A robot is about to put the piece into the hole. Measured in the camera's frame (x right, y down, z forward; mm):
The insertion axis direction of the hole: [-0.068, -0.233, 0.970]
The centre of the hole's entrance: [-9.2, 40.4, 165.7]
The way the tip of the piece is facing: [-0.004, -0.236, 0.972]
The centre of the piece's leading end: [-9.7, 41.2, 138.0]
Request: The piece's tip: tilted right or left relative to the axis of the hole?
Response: right
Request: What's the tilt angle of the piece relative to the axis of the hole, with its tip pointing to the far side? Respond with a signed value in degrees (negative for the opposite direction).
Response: 0
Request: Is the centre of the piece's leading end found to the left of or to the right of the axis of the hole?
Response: left
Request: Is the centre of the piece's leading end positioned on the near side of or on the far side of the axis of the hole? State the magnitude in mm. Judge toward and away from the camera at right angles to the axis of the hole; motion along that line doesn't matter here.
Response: near side, 5.7 mm
